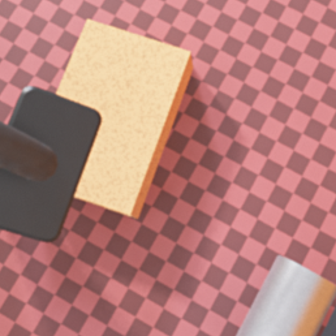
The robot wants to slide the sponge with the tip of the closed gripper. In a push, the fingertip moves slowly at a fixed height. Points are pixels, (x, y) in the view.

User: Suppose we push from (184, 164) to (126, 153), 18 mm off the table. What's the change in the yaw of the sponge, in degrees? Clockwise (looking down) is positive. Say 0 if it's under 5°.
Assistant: 14
